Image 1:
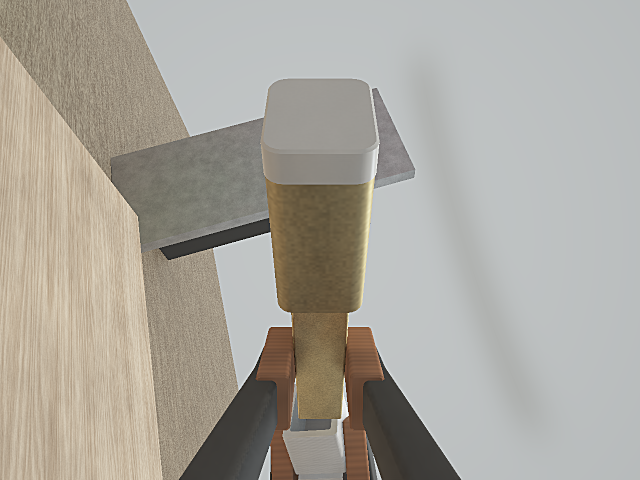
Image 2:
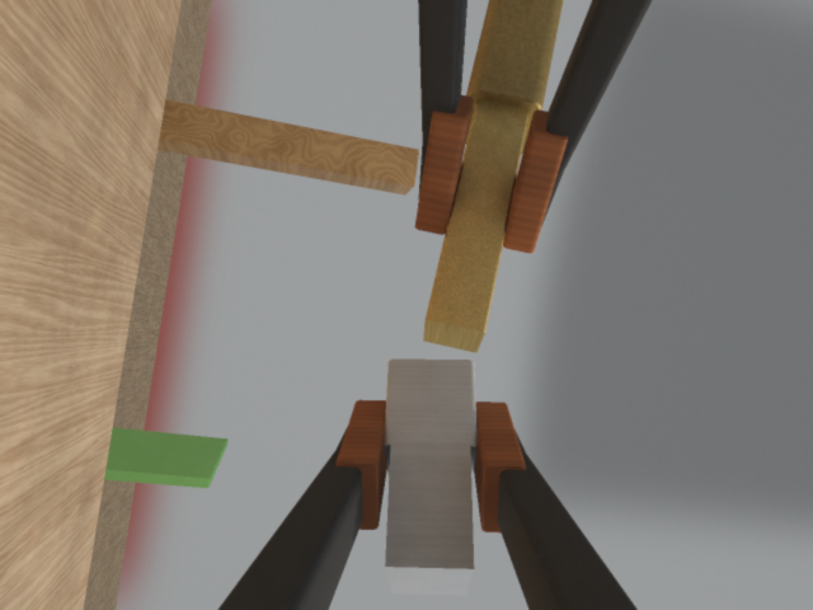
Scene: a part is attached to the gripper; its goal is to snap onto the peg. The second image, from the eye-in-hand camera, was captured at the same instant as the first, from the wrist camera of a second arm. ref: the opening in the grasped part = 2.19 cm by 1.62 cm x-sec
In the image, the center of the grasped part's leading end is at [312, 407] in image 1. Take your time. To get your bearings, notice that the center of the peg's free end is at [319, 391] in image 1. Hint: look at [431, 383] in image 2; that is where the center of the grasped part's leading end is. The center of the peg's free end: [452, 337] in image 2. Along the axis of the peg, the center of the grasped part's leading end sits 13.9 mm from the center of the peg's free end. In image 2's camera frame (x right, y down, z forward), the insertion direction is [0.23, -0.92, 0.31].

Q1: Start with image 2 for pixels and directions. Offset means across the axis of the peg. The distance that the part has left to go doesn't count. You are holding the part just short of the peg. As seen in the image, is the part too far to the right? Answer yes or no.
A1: No
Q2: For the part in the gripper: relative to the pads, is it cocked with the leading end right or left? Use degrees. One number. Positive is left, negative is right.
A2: 0
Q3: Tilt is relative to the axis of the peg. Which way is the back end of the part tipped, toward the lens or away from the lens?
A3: Toward the lens
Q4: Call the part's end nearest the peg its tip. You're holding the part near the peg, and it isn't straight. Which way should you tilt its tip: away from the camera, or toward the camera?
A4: toward
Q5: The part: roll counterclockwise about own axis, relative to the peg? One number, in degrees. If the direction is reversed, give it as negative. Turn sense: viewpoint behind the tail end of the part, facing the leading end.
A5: +3
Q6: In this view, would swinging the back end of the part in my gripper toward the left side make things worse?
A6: No
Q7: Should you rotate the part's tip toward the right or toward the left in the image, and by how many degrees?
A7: Toward the right, 11°
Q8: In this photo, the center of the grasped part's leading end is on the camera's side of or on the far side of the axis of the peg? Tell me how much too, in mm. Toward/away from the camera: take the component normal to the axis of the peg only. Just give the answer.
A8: Far side, 0.3 mm
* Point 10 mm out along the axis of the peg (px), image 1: [319, 403]
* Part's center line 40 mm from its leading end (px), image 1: [330, 469]
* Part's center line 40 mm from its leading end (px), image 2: [429, 538]
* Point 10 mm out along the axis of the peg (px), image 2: [444, 371]
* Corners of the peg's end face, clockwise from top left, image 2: [424, 319], [485, 332], [476, 353], [423, 341]
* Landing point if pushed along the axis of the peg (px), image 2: [441, 335]
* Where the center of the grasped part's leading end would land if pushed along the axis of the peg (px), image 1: [312, 391]
